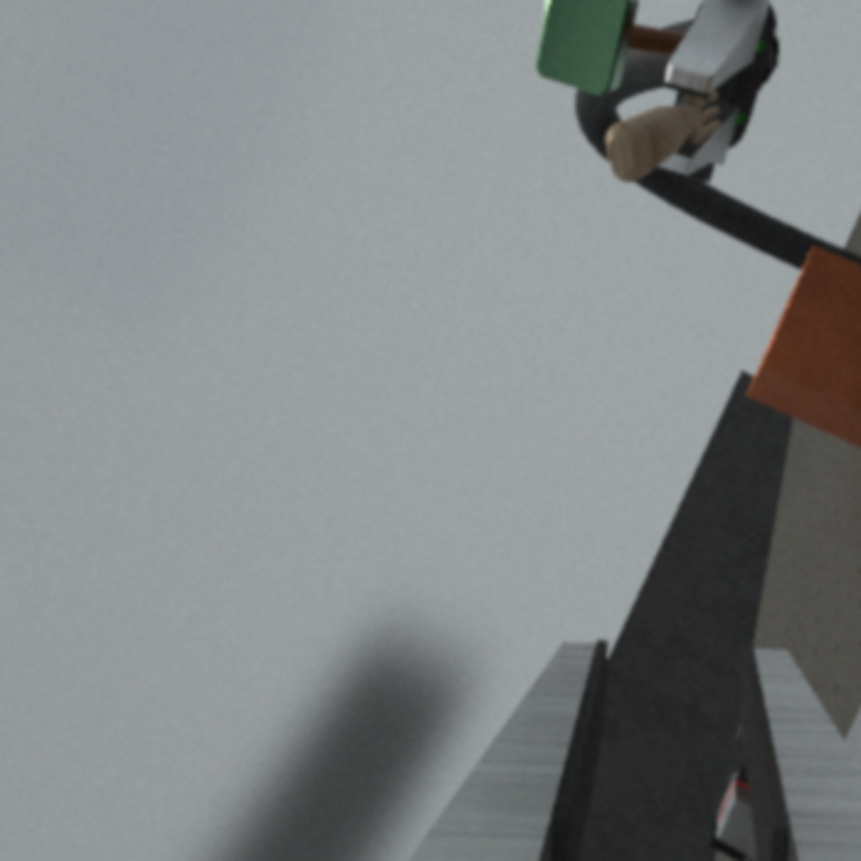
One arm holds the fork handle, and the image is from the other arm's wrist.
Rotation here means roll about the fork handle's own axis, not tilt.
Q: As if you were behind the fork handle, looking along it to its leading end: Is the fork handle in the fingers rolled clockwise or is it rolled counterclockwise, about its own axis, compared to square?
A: Clockwise
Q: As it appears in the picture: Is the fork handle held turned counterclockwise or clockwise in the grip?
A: Counterclockwise
